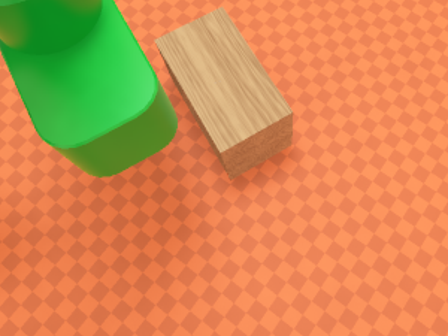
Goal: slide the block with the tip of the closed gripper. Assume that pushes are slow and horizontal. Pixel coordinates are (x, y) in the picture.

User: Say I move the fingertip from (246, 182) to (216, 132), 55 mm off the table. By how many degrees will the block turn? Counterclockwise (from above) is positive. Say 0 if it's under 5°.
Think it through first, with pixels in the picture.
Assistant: In the picture, it goes mostly up.
The center of mass is at (226, 95). Projected to the push's height, it's at (222, 78).
The push's line passes left of the center of mass.
Pushing up, left of the center of mass, turns it clockwise.
Answer: -7
